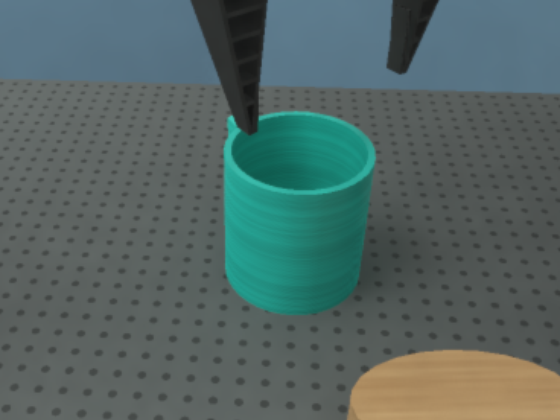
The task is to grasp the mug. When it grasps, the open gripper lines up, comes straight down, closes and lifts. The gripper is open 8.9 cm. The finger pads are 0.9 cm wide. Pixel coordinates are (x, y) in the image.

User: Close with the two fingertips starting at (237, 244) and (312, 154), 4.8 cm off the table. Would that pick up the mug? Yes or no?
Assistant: Yes
